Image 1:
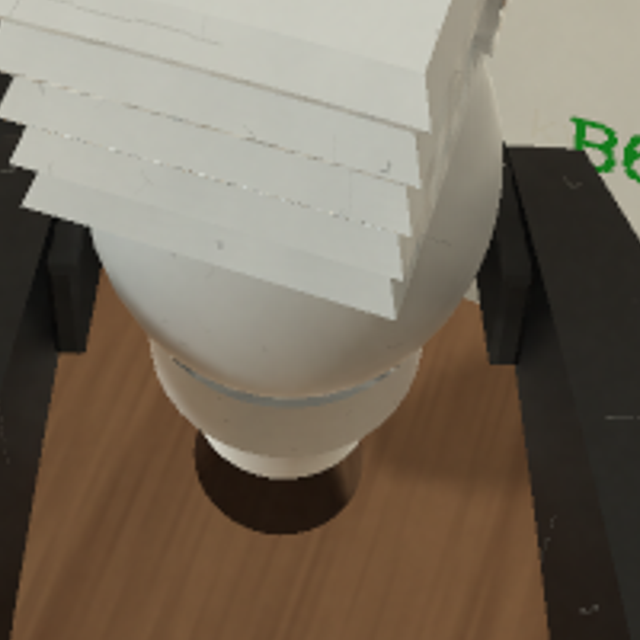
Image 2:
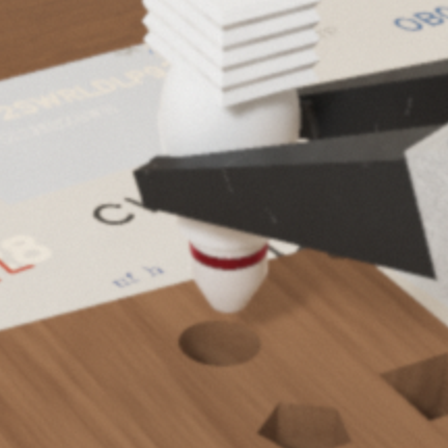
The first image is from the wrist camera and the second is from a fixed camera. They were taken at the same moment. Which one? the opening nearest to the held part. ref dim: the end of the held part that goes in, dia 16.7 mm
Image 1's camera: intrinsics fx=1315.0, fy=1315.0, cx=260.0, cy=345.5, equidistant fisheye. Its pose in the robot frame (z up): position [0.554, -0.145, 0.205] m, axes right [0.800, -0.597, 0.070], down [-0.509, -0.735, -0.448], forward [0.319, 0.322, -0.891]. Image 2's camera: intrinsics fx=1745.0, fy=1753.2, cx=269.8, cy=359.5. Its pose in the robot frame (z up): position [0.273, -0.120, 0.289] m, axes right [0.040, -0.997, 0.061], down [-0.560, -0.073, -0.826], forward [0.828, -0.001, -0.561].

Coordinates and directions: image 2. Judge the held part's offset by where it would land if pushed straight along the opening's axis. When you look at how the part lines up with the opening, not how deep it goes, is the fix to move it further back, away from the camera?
Yes

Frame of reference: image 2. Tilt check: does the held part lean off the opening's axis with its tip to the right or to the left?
Right

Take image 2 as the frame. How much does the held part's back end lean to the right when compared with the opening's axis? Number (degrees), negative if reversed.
-2

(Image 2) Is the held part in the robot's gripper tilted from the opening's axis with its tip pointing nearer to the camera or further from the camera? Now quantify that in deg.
Further, 3°

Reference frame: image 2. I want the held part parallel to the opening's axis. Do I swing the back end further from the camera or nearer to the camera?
Further
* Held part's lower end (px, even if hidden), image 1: [282, 430]
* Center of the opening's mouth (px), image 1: [279, 454]
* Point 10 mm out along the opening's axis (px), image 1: [287, 417]
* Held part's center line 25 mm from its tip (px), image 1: [287, 309]
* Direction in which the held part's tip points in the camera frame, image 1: [0.00, 0.45, 0.89]
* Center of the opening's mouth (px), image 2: [219, 343]
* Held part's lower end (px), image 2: [228, 301]
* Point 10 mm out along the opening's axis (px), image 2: [221, 304]
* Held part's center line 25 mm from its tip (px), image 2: [228, 203]
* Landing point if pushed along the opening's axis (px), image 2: [225, 348]
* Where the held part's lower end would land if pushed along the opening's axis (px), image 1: [272, 475]

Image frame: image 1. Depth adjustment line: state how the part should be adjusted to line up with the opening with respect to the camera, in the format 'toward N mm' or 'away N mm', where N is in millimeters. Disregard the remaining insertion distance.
away 3 mm

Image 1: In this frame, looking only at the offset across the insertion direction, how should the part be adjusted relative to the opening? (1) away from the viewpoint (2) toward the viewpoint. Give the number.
1
